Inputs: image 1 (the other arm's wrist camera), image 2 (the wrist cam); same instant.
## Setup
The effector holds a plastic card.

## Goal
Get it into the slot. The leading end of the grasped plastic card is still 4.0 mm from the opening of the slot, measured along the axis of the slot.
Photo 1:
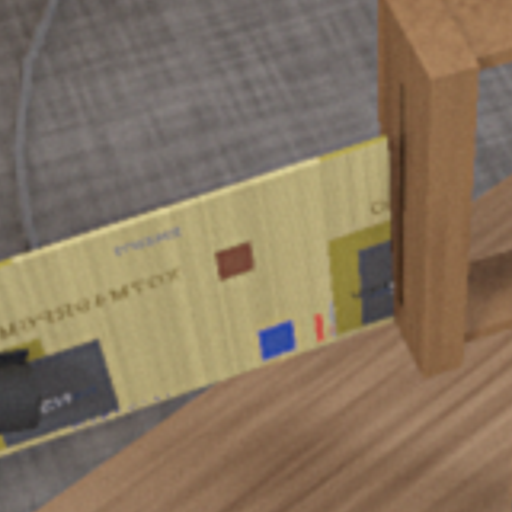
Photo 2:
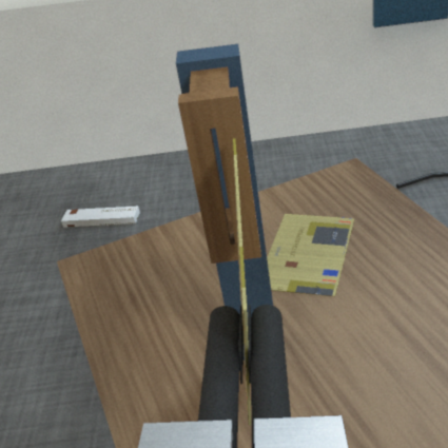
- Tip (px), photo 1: [390, 234]
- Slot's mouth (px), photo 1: [401, 201]
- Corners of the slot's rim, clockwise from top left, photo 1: [400, 80], [405, 89], [402, 307], [398, 298]
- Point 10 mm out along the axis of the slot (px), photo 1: [346, 217]
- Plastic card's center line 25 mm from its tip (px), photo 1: [250, 281]
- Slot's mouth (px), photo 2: [223, 190]
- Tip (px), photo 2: [236, 197]
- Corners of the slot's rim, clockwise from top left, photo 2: [209, 129], [215, 128], [235, 243], [230, 244]
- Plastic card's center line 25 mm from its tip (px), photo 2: [239, 237]
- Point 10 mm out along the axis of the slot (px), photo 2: [223, 204]
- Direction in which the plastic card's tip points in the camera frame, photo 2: [-0.09, -0.64, 0.76]
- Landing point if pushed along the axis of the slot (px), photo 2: [236, 191]
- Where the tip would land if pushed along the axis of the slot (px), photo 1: [412, 228]
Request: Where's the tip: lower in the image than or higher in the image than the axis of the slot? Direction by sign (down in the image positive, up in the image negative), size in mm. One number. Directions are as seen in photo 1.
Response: 4.8
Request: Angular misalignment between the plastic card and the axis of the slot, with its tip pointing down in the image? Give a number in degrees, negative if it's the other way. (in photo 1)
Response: -2
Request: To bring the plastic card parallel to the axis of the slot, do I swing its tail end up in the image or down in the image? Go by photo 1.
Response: Up
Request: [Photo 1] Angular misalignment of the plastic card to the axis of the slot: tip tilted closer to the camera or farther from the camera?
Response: Closer
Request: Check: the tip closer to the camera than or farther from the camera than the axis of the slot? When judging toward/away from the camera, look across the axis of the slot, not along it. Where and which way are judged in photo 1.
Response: Closer
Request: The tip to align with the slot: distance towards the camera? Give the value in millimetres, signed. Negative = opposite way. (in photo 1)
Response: -2.1
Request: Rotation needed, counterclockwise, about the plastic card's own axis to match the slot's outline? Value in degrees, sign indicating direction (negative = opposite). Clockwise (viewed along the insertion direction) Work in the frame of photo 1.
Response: 5
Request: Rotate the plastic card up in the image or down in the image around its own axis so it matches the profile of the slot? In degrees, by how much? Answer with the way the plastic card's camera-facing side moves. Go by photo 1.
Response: 5° up
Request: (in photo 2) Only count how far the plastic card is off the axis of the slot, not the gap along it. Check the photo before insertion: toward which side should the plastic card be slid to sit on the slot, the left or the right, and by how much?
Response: The left, 5.2 mm
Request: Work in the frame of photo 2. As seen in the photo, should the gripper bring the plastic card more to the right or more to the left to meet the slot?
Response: It should bring it more to the left.
